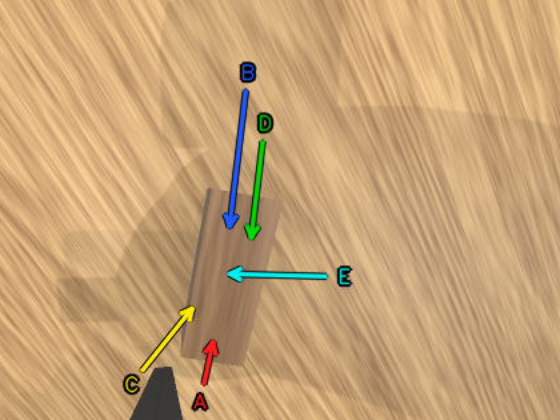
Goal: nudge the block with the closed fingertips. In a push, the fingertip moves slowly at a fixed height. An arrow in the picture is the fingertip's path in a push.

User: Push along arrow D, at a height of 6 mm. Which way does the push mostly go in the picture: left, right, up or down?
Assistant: down

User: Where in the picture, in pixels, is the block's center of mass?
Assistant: (224, 275)

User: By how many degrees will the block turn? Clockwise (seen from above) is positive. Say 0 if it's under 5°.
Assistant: 6
